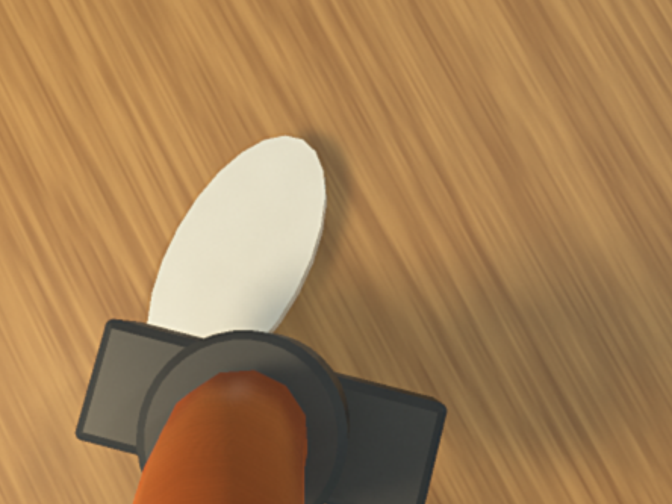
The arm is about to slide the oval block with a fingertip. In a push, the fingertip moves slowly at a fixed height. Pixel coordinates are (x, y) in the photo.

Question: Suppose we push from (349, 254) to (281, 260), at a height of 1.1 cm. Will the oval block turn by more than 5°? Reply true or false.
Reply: false
